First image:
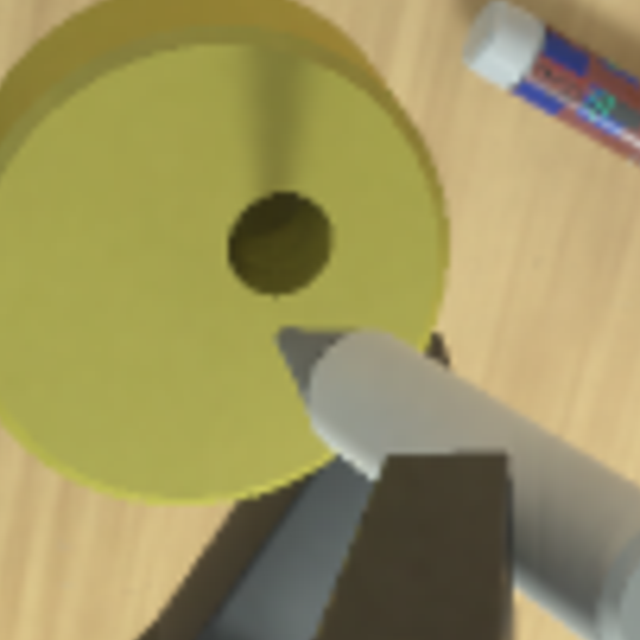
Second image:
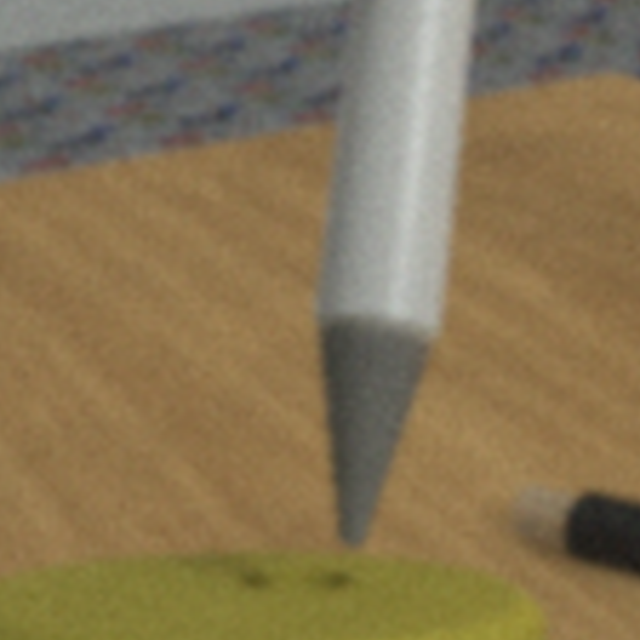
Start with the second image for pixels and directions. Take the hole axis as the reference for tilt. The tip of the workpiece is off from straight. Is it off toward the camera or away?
toward

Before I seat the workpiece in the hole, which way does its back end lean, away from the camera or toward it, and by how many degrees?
Away from the camera, by 13 degrees.

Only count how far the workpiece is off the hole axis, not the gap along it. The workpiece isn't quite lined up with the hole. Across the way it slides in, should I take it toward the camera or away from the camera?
away

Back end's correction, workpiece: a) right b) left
b

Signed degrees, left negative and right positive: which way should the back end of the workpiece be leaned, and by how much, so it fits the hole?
-8°

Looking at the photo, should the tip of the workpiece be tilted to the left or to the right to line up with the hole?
To the right.

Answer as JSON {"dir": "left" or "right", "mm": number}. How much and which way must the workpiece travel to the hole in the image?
{"dir": "left", "mm": 4.5}
